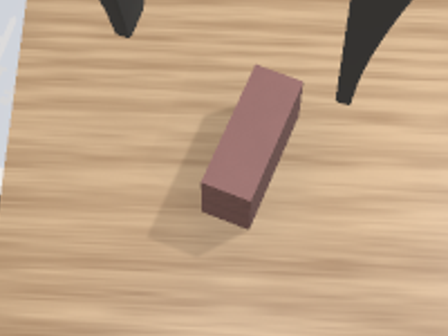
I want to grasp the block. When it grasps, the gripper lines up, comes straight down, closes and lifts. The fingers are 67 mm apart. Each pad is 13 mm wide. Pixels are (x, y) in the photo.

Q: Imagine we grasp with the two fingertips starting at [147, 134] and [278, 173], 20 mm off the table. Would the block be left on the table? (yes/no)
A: no
